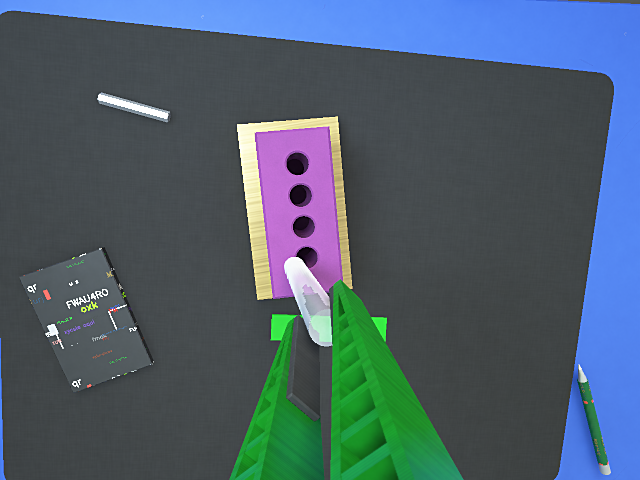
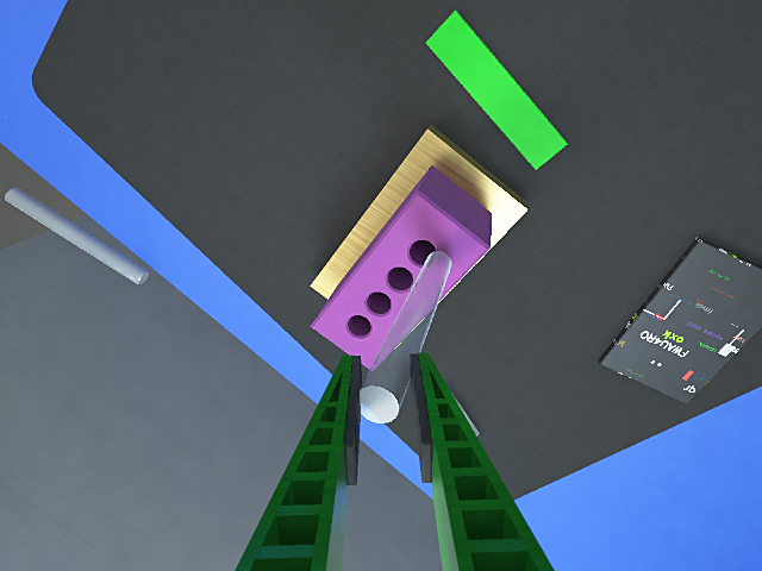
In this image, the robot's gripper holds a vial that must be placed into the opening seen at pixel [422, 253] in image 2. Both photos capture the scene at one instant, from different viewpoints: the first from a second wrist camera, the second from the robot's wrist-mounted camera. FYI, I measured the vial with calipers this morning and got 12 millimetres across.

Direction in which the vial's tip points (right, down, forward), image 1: [-0.16, -0.11, 0.98]
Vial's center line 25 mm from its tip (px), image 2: (430, 283)
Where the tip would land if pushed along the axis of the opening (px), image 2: (440, 258)
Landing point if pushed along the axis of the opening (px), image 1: (293, 265)
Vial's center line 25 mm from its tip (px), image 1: (298, 275)
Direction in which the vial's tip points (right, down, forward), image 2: [0.26, -0.39, 0.88]
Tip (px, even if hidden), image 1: (294, 266)
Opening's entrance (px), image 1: (307, 258)

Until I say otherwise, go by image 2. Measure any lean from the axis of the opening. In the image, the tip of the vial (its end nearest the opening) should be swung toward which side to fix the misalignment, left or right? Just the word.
left

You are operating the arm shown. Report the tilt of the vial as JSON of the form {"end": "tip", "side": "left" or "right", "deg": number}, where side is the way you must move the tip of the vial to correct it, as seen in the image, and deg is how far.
{"end": "tip", "side": "left", "deg": 3}

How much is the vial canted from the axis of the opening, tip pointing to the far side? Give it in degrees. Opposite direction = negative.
1
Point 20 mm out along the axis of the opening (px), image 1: (309, 264)
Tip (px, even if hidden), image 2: (439, 262)
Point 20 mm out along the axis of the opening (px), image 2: (416, 270)

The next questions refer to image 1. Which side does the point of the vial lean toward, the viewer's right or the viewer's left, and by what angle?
The viewer's left, 4°

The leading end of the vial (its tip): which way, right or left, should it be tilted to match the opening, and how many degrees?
Right, 4°
